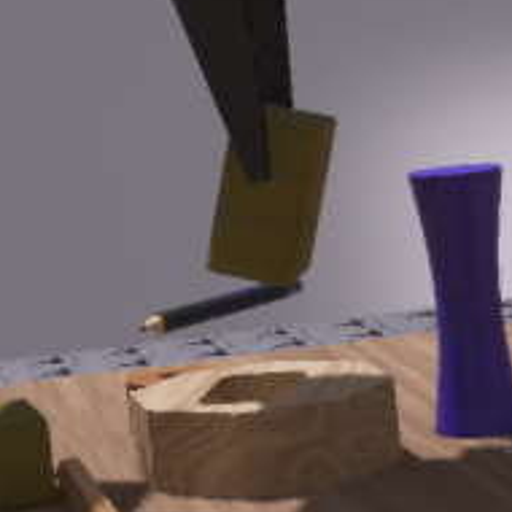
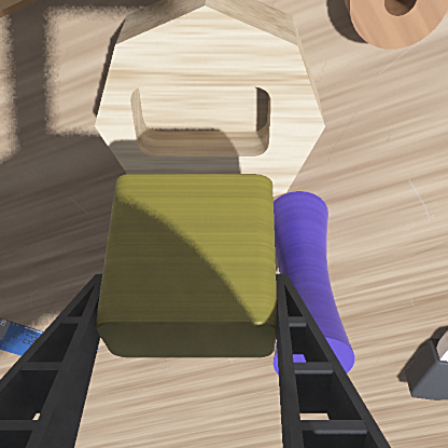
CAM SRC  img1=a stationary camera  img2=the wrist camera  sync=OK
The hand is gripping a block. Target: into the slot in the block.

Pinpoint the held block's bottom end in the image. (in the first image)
[258, 268]
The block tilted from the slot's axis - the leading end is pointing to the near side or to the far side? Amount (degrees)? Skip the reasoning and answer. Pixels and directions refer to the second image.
near side, 16°
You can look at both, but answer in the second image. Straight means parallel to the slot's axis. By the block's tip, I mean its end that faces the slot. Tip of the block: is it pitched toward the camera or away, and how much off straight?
Toward, 16°
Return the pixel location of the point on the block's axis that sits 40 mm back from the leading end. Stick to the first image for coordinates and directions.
[283, 131]
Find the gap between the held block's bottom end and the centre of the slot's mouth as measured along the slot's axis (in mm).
34.3 mm
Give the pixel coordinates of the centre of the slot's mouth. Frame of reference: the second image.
[201, 123]
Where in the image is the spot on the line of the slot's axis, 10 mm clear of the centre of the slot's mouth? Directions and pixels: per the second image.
[200, 139]
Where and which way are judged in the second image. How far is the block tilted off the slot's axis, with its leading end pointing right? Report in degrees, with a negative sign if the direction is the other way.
-2
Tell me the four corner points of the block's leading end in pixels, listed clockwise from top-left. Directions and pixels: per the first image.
[203, 270], [231, 249], [310, 265], [288, 288]
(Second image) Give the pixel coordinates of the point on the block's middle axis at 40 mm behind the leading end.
[190, 325]
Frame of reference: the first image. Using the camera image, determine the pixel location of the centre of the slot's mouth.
[253, 387]
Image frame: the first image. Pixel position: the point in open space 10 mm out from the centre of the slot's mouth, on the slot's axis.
[249, 353]
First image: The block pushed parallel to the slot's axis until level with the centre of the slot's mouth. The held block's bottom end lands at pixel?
[271, 386]
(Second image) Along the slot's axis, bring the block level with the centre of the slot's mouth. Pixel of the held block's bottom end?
[202, 136]
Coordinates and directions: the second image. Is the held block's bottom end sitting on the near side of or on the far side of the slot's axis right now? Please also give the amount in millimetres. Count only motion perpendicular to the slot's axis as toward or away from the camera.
far side, 5.1 mm
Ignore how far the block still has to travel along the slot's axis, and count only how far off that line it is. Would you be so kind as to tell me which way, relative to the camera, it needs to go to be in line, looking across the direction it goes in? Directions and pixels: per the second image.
Toward the camera
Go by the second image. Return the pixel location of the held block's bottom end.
[196, 199]
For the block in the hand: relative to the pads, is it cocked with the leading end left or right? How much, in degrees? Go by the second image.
0°
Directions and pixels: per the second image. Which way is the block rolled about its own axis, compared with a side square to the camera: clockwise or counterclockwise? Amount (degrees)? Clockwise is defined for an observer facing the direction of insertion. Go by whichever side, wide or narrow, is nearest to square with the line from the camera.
counterclockwise, 6°
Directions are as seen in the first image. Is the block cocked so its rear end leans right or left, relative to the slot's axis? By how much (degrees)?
right, 16°
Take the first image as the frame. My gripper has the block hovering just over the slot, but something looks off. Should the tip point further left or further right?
Further right.
